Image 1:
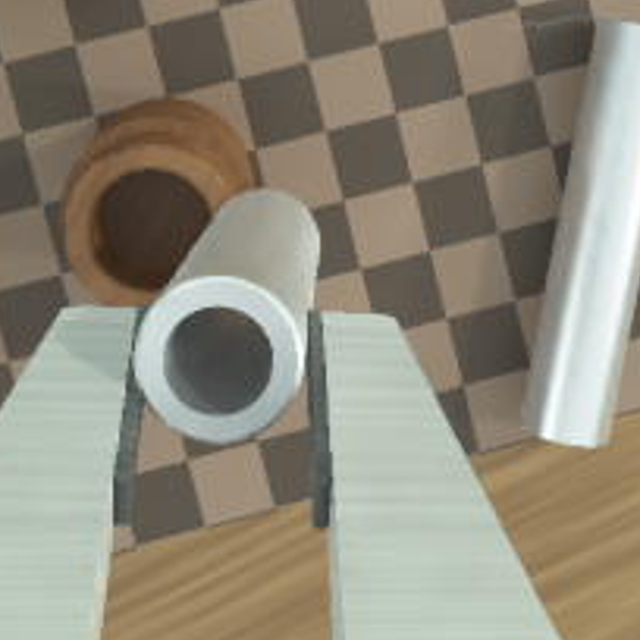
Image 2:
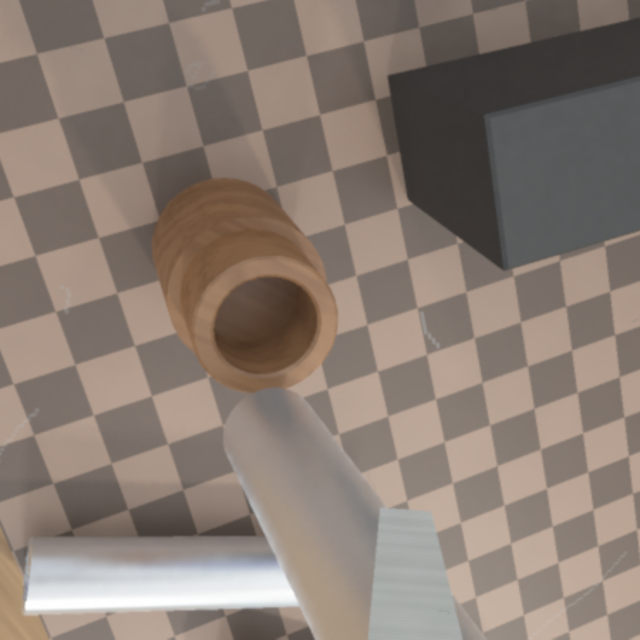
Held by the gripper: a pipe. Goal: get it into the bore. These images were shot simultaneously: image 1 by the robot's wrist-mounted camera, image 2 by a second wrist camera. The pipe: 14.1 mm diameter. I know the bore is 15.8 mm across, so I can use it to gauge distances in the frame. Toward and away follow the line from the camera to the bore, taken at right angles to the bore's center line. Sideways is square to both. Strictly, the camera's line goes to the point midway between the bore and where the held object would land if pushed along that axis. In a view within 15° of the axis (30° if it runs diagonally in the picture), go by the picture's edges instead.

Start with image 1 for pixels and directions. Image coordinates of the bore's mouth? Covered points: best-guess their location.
[151, 231]

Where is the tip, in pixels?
[263, 244]

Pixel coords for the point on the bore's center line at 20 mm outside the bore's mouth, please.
[140, 263]

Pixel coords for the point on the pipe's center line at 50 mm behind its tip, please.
[232, 325]

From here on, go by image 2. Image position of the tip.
[270, 432]

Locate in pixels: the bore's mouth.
[267, 327]

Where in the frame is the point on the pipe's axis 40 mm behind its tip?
[360, 580]

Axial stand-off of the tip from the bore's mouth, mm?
6.0 mm

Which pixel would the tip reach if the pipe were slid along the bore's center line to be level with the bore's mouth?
[262, 413]

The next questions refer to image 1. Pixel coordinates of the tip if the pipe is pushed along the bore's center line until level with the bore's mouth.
[263, 235]

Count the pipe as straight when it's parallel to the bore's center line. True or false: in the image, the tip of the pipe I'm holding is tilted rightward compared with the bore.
True

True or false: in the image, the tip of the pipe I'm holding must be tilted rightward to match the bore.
False

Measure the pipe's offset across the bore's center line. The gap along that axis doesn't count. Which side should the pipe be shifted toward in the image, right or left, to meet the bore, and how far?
Left, 14.3 mm

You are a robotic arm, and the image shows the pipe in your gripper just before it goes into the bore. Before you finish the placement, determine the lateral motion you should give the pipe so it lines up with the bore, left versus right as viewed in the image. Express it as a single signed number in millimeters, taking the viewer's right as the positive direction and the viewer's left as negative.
-14.3 mm

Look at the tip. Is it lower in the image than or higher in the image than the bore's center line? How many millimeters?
lower, 0.8 mm

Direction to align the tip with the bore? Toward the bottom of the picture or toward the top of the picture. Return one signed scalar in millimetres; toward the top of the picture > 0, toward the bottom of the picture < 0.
+0.8

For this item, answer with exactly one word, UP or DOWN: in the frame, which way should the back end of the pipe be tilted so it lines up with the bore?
DOWN

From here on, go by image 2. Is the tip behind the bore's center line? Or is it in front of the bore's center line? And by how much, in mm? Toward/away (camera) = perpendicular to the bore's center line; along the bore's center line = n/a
behind, 12.9 mm

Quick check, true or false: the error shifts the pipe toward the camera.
False

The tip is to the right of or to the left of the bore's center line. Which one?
left
